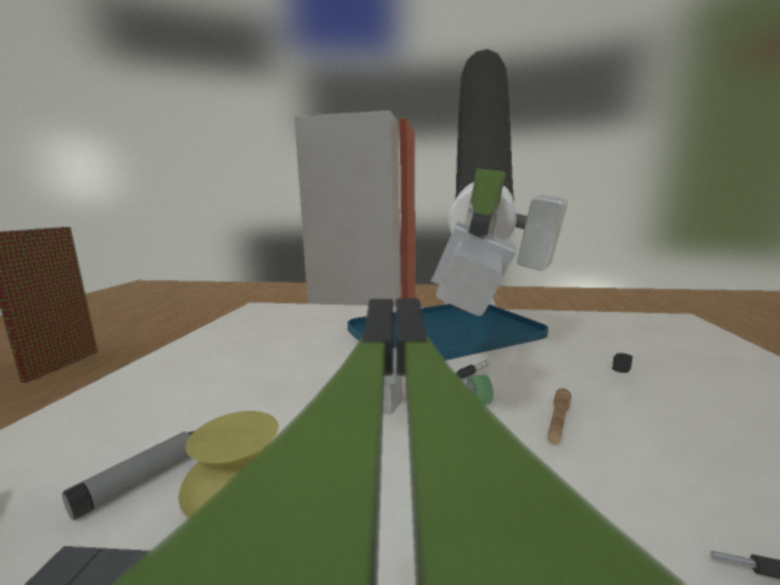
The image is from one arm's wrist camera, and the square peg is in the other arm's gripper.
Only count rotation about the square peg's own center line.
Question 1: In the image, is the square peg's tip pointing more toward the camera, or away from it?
toward
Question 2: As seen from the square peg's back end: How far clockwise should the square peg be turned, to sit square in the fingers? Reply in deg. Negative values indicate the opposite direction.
14
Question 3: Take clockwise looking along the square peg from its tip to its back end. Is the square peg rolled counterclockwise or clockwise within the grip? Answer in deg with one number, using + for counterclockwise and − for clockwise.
-14
